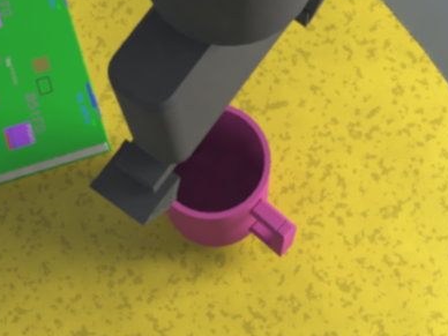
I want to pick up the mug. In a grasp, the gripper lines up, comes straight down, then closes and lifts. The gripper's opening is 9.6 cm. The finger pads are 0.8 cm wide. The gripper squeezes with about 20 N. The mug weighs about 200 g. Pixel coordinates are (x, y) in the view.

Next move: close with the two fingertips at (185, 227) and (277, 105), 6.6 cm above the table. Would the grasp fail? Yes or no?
No
